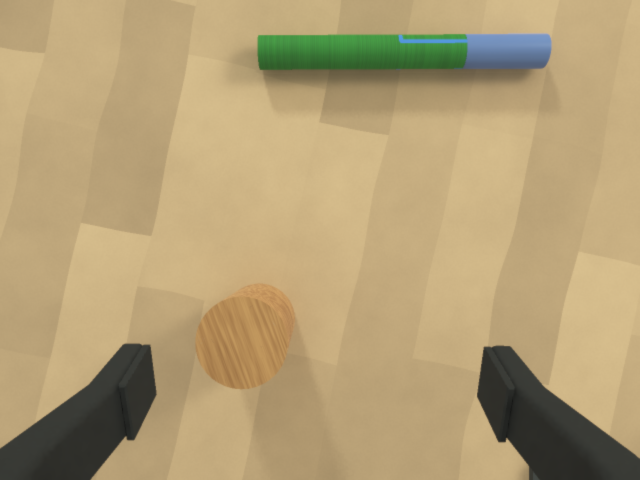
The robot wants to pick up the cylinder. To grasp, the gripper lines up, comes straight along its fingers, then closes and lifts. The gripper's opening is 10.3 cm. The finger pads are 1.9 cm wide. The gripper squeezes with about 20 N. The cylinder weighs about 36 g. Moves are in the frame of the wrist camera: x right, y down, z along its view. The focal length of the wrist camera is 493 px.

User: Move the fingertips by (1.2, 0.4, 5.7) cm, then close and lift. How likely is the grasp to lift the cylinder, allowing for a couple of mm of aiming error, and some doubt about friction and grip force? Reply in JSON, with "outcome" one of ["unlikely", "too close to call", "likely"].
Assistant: {"outcome": "unlikely"}

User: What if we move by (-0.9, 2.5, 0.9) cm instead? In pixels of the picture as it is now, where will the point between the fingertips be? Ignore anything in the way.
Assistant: (290, 439)

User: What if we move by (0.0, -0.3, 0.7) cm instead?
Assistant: (317, 355)

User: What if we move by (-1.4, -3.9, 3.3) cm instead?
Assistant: (281, 246)

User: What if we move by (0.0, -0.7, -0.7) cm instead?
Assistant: (317, 352)

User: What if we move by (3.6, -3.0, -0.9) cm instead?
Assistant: (438, 277)

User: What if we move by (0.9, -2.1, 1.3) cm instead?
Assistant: (342, 298)

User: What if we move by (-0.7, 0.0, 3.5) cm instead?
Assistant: (298, 346)

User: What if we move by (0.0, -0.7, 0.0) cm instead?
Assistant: (317, 347)
